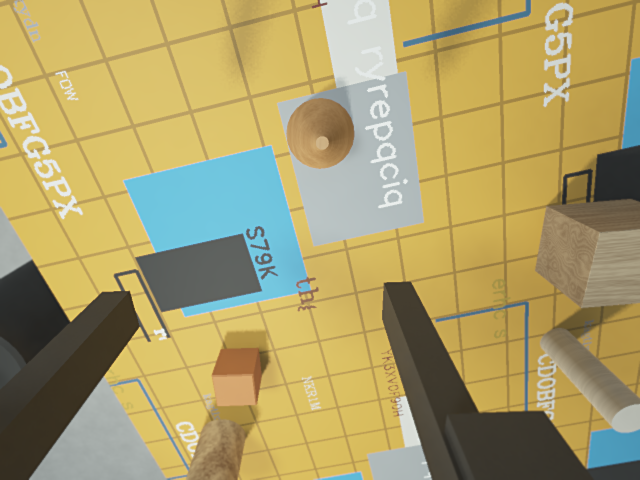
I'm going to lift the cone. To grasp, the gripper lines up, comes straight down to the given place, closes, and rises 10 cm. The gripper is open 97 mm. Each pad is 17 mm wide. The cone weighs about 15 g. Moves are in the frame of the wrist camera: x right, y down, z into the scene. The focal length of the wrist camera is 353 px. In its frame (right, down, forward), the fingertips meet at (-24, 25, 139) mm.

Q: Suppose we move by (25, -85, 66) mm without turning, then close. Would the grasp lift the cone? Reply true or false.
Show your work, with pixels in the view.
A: Open fingertips: (237, 138) and (404, 133)
Their height above the table: 30 mm
Way in: clear.
The fingers overlap it by 10 mm from their tips.
Width at the pads: 15 mm
Once gripped, the pads press on it about 25° from head-on.
Weight: about 15 g
Center of mass: (320, 136), 1 mm horizontally from the middle of where it's gripped
The pads can hold that.
Answer: true
